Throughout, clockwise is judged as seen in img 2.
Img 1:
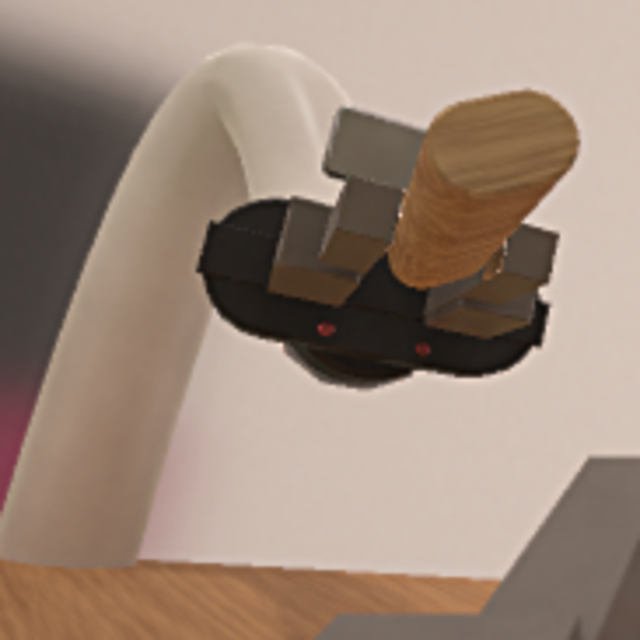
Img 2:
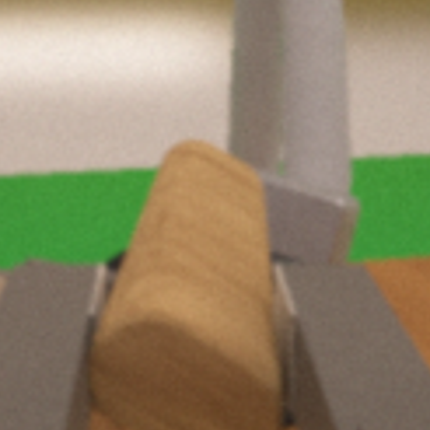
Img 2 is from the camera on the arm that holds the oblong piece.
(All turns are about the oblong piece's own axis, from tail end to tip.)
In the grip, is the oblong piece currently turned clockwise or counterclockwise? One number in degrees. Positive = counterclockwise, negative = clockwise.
-31

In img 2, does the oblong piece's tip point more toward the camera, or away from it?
Away
